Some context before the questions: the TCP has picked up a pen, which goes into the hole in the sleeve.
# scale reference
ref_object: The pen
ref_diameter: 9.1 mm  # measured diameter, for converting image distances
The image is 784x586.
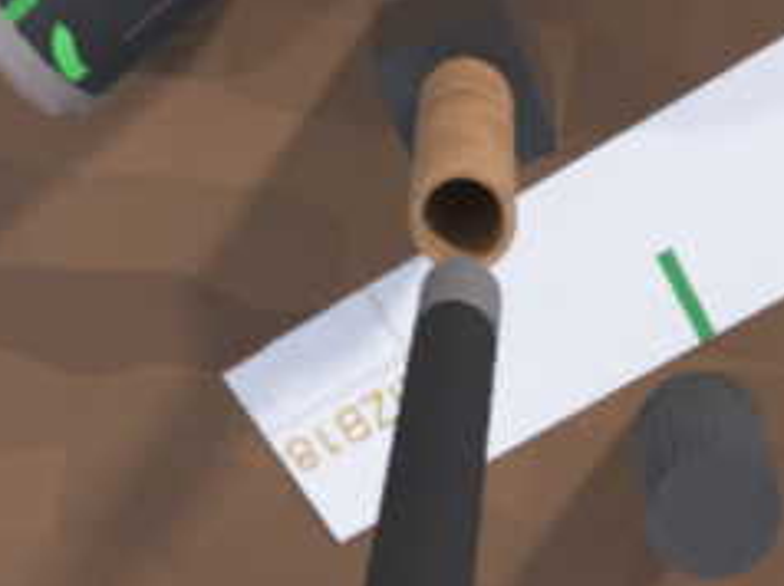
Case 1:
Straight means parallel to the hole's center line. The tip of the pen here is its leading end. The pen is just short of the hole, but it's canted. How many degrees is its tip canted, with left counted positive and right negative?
-2°
